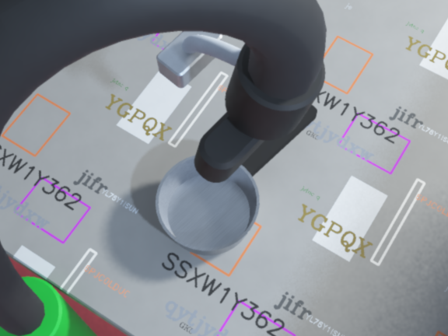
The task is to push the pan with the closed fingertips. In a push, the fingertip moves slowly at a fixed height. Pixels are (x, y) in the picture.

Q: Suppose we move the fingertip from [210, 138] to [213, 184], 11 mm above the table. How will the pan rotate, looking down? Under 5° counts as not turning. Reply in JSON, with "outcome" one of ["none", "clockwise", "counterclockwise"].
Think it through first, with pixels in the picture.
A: In the picture, it goes mostly down.
The center of mass is at [214, 202].
The push's line passes through the center of mass.
Pushing down, through the center of mass, slides it with almost no turn.
Answer: {"outcome": "none"}
